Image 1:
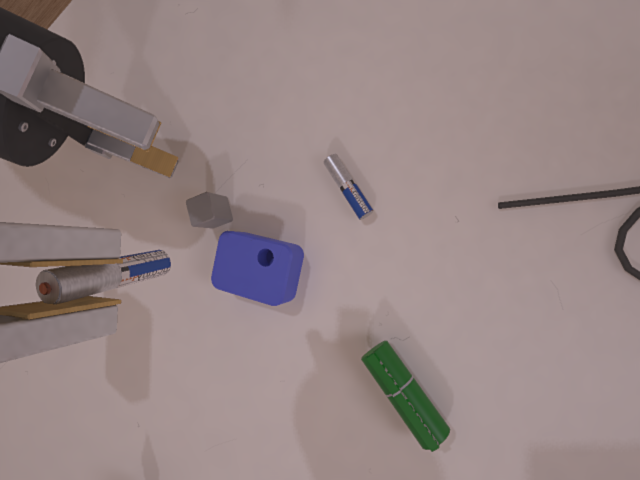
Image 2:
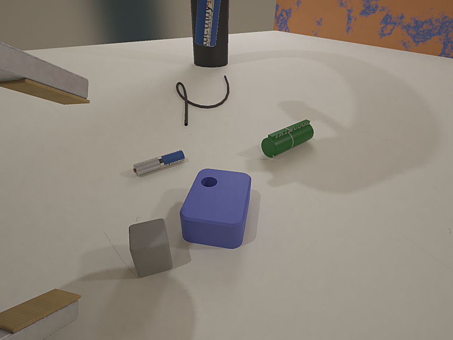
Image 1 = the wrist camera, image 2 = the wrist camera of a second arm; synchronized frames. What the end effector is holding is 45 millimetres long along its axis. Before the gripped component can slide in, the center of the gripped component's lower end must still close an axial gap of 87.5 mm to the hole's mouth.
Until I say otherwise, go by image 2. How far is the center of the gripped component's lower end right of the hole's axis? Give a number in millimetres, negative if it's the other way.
0
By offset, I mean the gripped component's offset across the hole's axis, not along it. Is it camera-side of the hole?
Yes.
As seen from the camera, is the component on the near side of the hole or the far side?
near
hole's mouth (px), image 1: (265, 257)
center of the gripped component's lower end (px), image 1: (160, 262)
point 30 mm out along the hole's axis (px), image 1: (240, 258)
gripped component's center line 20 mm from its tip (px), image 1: (118, 272)
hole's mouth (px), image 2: (209, 181)
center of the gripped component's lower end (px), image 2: (205, 44)
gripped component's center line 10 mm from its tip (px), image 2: (207, 21)
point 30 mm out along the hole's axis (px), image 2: (208, 144)
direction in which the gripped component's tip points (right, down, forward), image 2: [-0.15, 0.82, 0.56]
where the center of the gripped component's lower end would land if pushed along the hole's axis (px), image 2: (209, 182)
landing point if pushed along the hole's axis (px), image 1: (263, 257)
